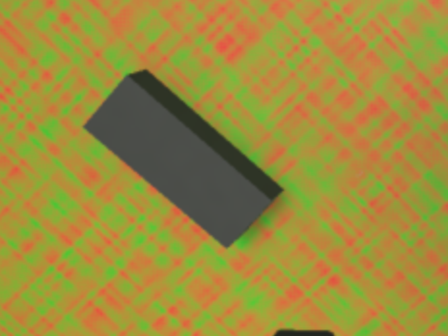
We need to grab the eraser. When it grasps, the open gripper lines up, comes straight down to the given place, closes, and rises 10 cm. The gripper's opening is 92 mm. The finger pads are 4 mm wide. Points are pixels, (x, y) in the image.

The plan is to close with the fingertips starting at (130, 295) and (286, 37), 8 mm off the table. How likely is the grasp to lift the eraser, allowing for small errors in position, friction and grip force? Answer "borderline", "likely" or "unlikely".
likely
